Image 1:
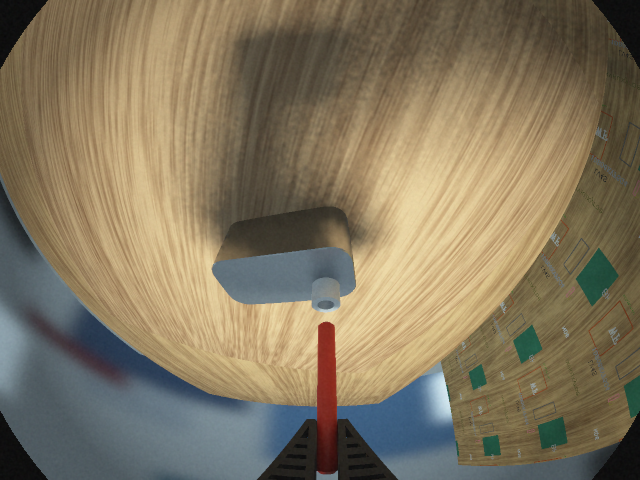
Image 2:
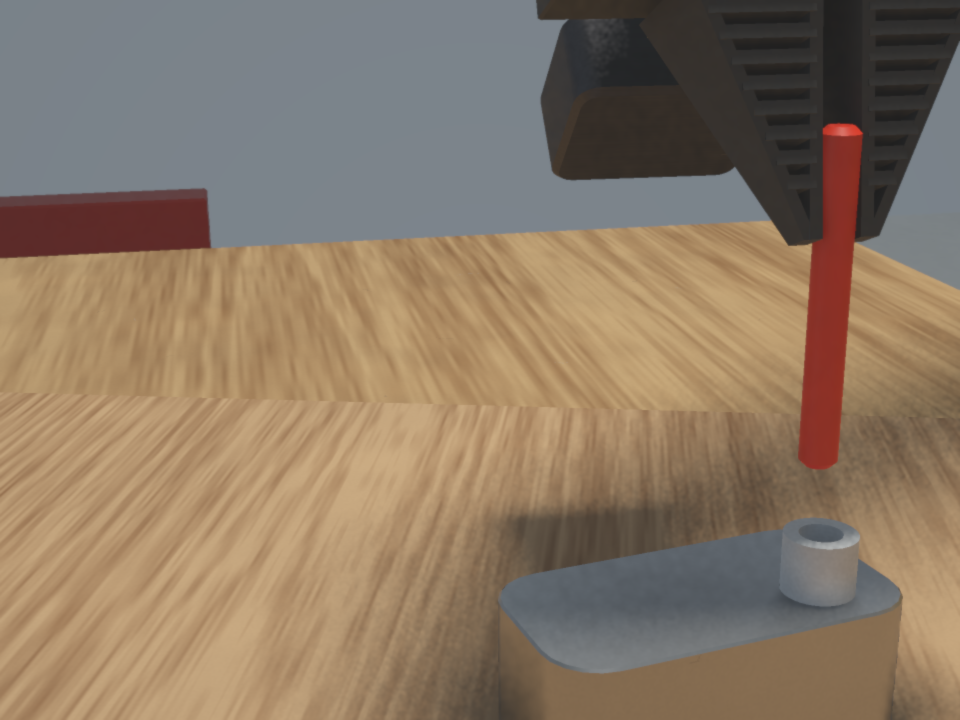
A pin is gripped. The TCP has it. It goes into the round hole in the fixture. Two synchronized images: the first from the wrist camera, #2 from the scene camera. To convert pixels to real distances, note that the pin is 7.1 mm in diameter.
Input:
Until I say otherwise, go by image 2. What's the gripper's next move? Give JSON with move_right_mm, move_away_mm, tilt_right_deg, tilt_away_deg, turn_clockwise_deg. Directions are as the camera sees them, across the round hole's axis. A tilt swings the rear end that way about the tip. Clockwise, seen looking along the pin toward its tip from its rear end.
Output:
{"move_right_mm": 1.5, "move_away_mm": -3.1, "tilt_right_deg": 0, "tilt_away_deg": 0, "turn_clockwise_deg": 0}
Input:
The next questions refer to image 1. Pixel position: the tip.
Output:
(326, 324)
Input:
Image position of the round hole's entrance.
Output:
(325, 305)
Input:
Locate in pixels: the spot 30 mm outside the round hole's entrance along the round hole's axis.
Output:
(326, 366)
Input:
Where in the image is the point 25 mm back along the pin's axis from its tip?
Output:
(326, 380)
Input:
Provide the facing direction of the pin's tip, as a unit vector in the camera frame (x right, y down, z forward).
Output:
[0.01, -0.66, 0.75]
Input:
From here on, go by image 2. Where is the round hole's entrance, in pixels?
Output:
(821, 533)
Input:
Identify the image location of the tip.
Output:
(817, 464)
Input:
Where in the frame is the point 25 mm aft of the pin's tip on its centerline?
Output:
(826, 332)
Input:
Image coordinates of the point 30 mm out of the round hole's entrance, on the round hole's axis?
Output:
(832, 376)
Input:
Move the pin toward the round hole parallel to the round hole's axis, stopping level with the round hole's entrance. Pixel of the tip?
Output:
(813, 525)
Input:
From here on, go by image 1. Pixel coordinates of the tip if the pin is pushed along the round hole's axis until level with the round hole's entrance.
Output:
(326, 301)
